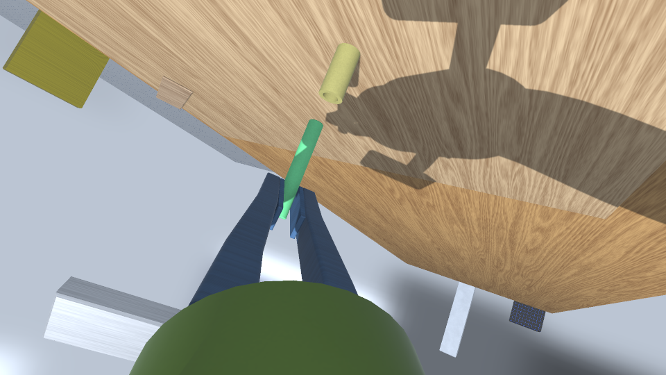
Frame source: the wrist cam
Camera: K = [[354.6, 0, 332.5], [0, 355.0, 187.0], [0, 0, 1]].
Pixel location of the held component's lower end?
(316,122)
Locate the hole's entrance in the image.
(330,97)
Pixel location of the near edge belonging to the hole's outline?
(331,93)
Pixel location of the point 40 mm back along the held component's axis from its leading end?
(288,191)
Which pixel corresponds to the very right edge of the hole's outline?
(337,100)
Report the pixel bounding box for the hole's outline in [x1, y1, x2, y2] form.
[322, 92, 337, 101]
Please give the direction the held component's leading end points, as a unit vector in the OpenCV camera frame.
[0.35, -0.92, 0.19]
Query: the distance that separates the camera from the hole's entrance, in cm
19.1 cm
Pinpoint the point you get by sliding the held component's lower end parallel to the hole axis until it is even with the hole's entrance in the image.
(325,101)
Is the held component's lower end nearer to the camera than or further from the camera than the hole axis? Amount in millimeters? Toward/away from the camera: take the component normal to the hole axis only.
further, 7.5 mm
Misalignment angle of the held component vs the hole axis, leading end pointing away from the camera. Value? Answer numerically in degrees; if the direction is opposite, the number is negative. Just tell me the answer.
0
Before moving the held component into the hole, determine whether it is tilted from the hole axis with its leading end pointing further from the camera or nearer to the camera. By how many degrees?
0 degrees
